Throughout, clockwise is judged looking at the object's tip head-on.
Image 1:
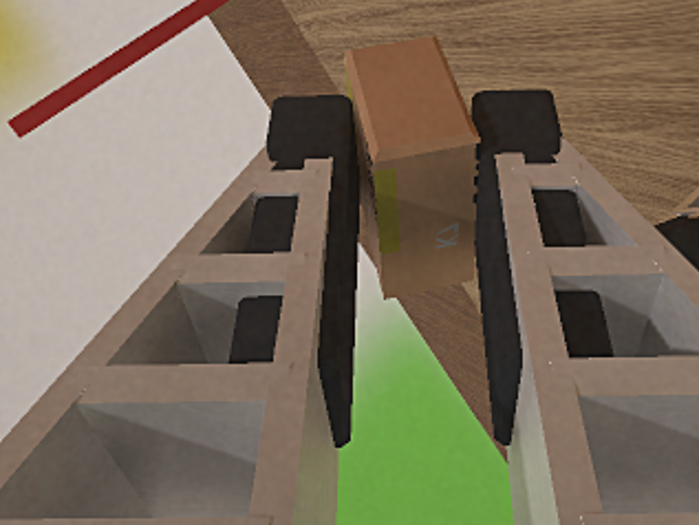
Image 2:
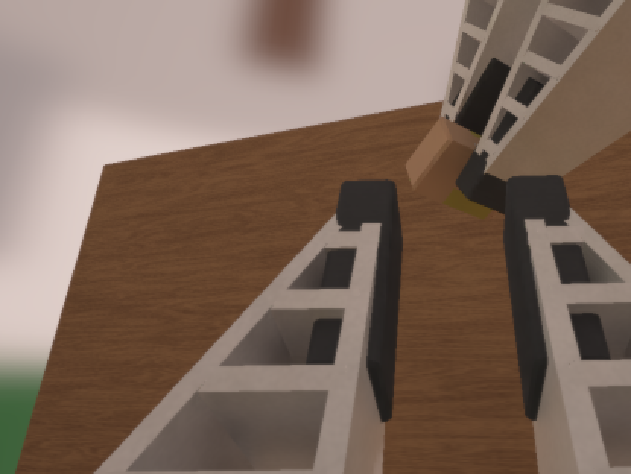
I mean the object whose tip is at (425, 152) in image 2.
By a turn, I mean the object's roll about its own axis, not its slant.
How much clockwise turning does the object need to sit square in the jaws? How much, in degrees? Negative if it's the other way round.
-12

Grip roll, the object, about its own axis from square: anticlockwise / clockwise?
clockwise
